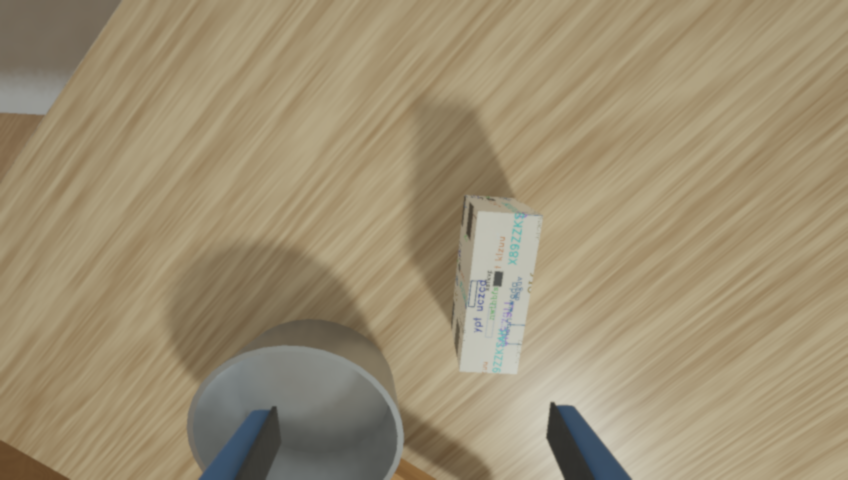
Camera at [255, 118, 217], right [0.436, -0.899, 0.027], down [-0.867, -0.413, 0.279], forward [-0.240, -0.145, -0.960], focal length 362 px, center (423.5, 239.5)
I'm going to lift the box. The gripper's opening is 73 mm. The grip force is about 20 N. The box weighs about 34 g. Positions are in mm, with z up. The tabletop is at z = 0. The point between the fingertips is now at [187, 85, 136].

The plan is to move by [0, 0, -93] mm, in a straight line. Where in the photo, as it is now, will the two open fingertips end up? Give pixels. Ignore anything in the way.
[343, 285] and [484, 284]

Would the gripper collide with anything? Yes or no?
Yes
